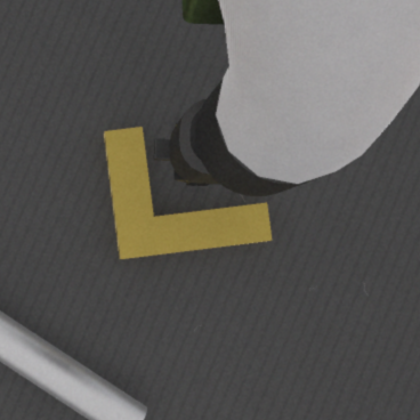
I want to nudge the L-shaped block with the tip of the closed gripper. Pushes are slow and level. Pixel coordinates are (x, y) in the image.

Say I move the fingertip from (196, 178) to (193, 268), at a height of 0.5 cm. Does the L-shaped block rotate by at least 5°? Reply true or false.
true
